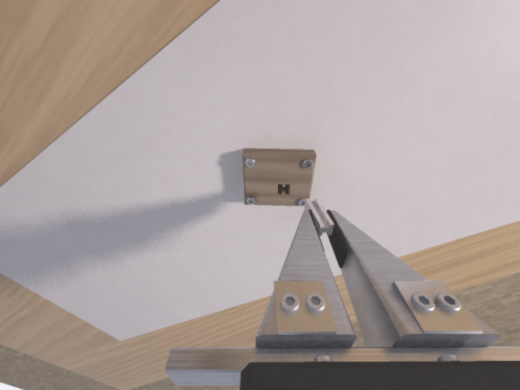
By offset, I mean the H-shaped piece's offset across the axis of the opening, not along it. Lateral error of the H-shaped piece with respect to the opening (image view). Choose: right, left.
Right

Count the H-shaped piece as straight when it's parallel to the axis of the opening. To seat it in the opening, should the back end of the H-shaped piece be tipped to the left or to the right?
left

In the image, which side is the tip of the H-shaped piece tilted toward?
Left

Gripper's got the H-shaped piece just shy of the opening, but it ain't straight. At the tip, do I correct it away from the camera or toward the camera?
Away

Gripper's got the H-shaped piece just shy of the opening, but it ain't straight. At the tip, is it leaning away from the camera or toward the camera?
Toward

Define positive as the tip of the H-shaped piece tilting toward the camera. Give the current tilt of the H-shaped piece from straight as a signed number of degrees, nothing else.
3

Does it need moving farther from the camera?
Yes.

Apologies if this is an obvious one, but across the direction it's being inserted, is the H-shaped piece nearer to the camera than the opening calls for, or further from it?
nearer
